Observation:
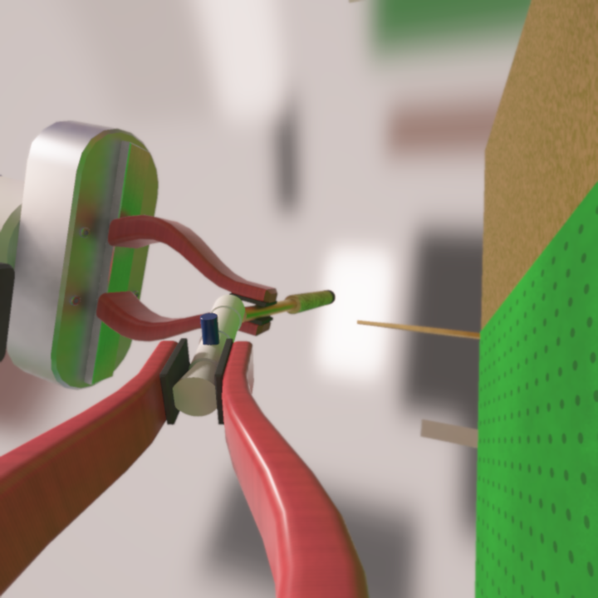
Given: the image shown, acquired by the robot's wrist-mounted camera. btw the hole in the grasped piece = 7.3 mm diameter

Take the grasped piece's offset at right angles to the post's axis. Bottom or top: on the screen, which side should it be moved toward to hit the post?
bottom
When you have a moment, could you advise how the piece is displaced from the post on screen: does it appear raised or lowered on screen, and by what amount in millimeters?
Raised, 3.6 mm
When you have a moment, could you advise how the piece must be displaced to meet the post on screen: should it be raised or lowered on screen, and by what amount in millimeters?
Lowered, 3.6 mm
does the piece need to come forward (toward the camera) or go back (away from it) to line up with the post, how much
forward, 2.3 mm
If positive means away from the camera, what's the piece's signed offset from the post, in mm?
+2.3 mm
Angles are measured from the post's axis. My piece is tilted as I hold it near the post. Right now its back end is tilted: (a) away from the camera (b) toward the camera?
b
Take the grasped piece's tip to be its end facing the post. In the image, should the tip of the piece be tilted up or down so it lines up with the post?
down
